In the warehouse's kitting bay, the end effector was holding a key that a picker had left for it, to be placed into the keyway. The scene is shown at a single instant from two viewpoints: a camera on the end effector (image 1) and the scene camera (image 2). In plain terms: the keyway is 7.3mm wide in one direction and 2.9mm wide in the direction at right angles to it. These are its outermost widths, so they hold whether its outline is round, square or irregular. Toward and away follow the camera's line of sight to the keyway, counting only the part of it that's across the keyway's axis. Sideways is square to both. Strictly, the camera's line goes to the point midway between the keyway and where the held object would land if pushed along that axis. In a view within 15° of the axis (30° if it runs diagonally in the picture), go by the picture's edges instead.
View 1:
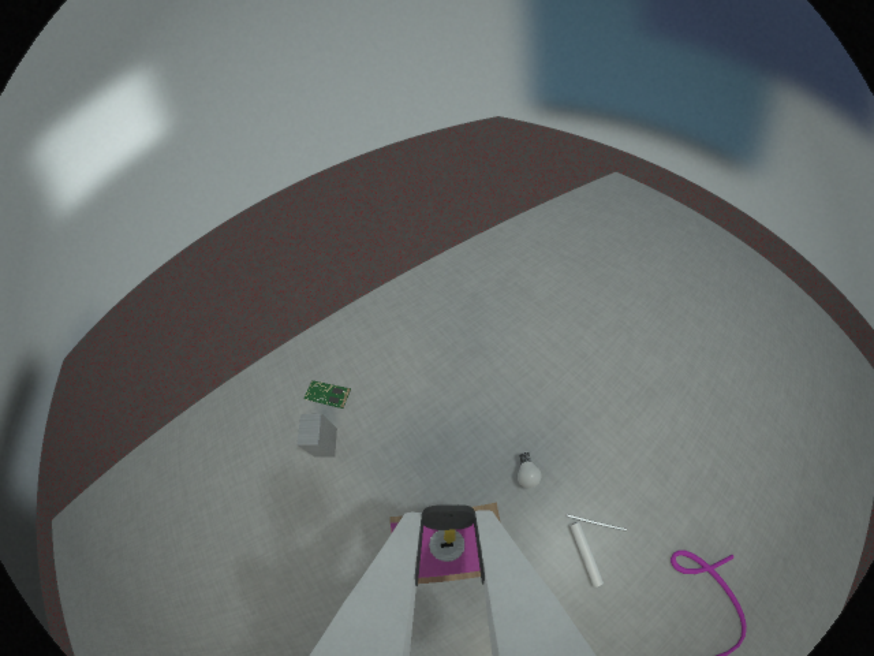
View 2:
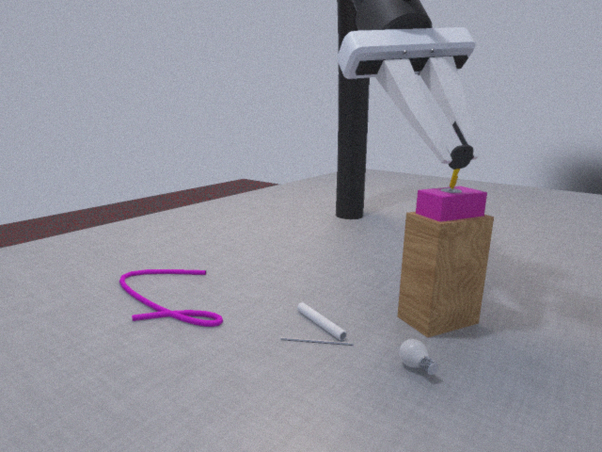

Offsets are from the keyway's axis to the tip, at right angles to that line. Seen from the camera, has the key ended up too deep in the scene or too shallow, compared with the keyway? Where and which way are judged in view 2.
Too shallow
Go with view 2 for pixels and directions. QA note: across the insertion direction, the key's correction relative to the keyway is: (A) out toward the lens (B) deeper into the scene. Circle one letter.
B
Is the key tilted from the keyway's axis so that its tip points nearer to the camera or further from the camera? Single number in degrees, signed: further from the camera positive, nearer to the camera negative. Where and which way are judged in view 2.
18
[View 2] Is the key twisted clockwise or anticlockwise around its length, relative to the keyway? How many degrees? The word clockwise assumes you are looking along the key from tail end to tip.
Unclear from this view: somewhere between 15° clockwise and 14° anticlockwise. A closer look or another angle would help.
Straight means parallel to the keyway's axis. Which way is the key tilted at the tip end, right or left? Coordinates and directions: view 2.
Left
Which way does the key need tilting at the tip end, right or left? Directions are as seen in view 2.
Right
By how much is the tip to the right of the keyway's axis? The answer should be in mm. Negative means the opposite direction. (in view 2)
0
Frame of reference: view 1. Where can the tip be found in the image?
[449, 541]
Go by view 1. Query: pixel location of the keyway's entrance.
[446, 544]
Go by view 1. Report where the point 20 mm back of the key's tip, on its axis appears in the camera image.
[448, 529]
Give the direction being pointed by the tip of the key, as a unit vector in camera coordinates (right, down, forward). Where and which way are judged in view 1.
[0.04, 0.85, 0.52]
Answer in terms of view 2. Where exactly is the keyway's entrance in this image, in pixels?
[451, 190]
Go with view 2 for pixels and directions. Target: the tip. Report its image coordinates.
[451, 188]
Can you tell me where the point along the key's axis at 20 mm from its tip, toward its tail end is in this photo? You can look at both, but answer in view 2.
[456, 171]
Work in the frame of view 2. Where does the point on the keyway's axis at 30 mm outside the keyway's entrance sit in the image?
[454, 161]
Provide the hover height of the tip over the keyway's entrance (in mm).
2
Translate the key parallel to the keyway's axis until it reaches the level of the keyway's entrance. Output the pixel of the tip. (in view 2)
[451, 190]
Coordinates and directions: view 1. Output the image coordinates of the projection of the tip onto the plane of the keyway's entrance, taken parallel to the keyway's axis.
[449, 541]
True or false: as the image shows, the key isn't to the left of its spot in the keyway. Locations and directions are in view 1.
True
